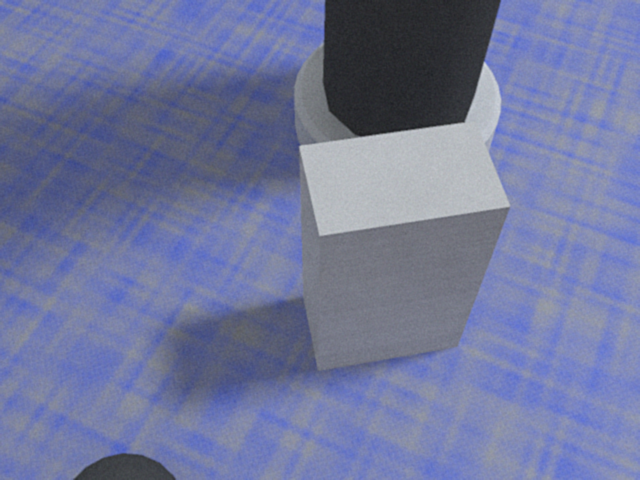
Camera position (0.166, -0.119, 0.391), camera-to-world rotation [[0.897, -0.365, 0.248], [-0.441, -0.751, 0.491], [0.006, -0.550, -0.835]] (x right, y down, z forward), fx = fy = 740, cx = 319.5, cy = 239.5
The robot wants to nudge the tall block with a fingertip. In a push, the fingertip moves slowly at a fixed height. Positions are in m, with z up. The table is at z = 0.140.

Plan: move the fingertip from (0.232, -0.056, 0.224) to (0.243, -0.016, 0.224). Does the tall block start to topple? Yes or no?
Yes
